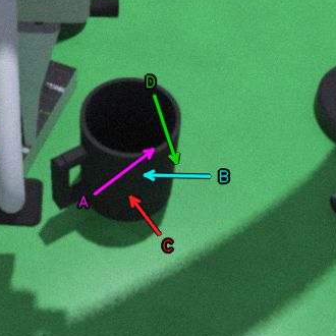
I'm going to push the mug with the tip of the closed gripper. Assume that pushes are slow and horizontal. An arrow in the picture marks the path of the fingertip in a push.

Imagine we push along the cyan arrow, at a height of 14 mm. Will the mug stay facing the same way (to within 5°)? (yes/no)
yes
